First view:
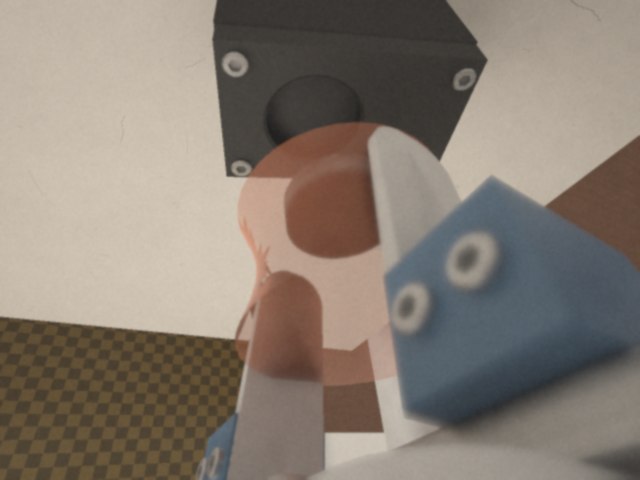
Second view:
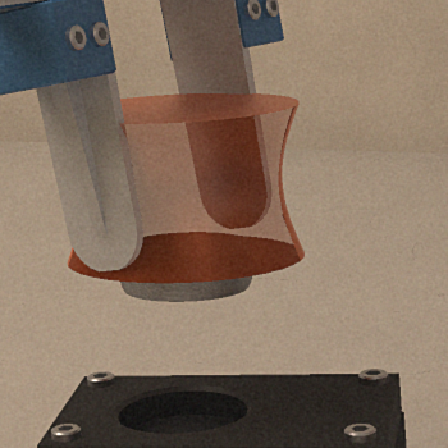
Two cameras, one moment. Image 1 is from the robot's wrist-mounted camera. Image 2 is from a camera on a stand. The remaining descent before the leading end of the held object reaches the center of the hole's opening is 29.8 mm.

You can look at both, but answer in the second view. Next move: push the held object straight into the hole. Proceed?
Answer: No. Swing the held object's back end 2 degrees left and 3 degrees closer to the camera, pivoting on its leading end. Move the held object 3 mm left and 3 mm farther from the camera. Then slide it straight in.
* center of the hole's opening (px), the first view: [314, 123]
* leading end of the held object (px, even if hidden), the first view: [337, 196]
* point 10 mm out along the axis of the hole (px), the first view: [317, 143]
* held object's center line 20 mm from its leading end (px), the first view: [351, 252]
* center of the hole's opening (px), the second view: [181, 408]
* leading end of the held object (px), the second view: [186, 287]
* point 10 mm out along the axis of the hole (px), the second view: [178, 367]
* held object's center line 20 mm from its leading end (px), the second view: [182, 200]
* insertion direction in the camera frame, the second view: [0.12, 0.97, 0.21]
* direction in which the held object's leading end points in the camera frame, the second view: [0.07, 0.99, 0.16]
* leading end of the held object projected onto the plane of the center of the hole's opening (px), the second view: [197, 411]
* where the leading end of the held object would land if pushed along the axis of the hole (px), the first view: [325, 129]
